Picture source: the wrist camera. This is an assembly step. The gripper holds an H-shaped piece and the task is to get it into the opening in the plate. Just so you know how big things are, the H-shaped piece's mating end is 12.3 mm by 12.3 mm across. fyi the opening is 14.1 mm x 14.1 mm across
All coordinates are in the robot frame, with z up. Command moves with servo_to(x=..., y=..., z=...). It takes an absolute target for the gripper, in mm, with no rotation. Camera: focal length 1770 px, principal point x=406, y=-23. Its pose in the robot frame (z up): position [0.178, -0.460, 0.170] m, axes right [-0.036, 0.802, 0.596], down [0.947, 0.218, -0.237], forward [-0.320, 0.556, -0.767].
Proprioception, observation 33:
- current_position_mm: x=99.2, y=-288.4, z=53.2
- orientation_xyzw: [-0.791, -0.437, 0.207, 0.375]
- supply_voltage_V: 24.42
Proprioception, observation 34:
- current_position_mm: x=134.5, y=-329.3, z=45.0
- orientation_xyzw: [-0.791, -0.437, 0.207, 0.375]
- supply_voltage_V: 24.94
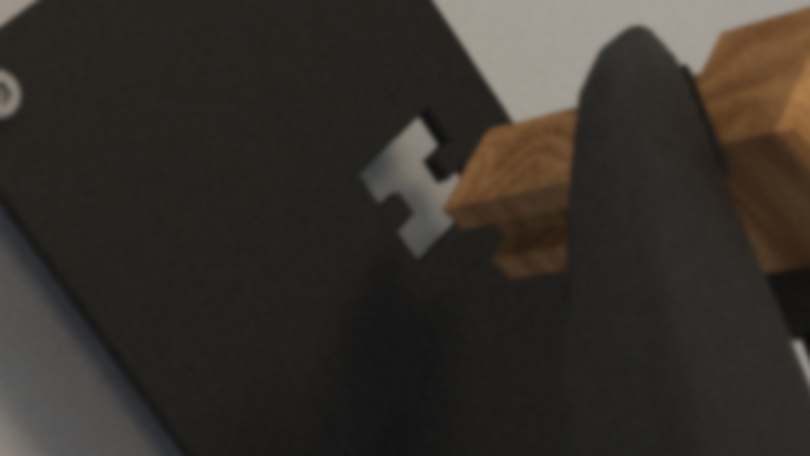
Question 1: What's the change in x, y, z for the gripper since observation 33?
x=35.3, y=-40.9, z=-8.2
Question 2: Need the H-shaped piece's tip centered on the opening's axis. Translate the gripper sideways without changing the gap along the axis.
servo_to(x=129.2, y=-326.4, z=45.0)
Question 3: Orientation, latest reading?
[-0.791, -0.437, 0.207, 0.375]
